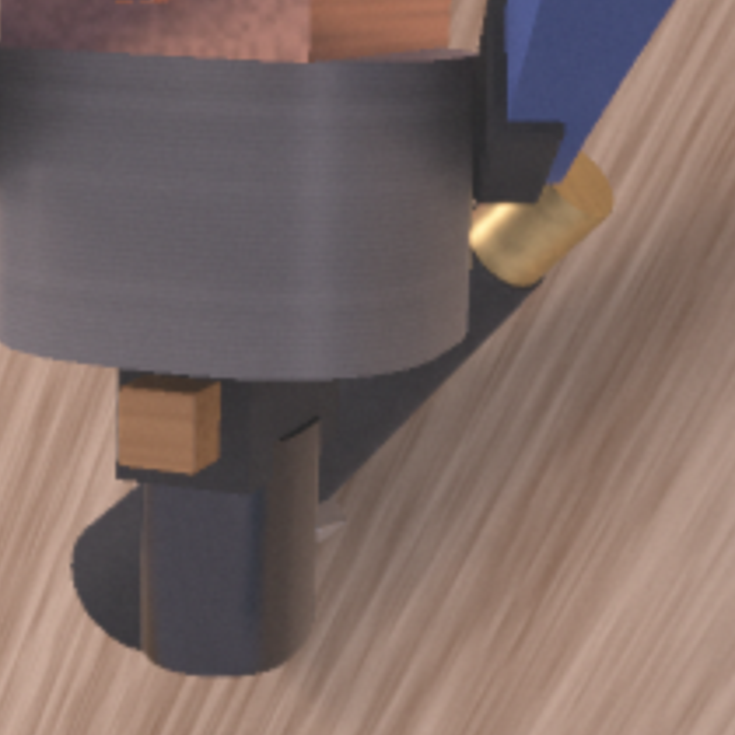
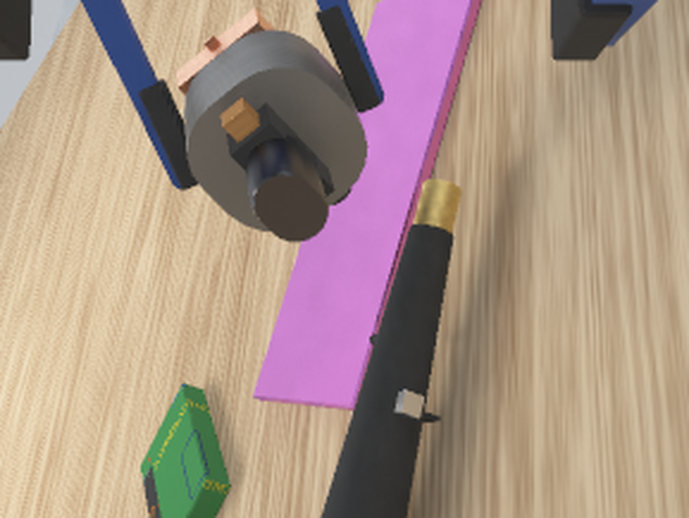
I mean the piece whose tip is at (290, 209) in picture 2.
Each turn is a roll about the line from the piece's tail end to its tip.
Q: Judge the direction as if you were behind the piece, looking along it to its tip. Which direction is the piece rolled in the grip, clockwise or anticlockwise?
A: Clockwise
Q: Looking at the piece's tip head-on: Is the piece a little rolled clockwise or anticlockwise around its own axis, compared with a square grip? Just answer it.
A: Anticlockwise
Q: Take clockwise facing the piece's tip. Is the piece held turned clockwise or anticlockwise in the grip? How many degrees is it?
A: Anticlockwise, 17°
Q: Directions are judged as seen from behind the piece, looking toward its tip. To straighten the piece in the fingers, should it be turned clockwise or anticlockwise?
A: Anticlockwise
